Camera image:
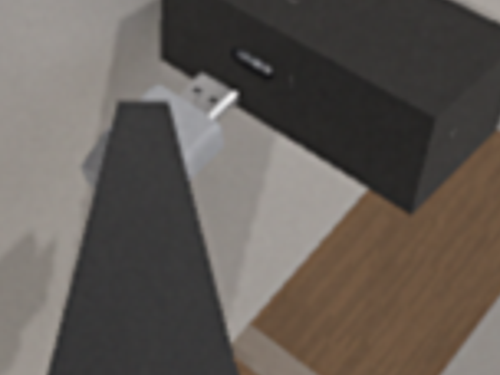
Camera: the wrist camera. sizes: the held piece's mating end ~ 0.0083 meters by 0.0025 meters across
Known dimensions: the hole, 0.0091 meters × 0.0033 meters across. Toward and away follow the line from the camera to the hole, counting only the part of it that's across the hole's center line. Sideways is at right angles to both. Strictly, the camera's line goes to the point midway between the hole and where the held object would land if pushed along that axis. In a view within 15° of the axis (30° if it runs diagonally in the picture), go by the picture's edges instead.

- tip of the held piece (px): x=219, y=87
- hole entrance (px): x=251, y=64
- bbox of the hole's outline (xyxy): [230, 48, 272, 81]
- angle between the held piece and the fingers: 47 deg
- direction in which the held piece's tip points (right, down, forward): [0.69, -0.60, 0.42]
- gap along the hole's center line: 8.1 mm
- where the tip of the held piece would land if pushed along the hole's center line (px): x=251, y=64
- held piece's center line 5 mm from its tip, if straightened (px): x=199, y=101
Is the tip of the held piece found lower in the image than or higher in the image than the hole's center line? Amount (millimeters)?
0.0 mm
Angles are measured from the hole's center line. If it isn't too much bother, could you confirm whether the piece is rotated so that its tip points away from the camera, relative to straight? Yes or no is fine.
No
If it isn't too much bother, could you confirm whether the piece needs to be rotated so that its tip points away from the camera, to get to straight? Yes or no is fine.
Yes
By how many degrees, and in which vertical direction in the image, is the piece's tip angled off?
7° up
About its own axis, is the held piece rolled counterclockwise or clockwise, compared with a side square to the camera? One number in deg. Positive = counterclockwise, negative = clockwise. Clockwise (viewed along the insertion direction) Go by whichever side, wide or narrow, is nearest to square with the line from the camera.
+33
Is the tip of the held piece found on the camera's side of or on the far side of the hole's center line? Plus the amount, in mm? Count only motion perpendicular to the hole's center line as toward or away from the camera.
0.0 mm
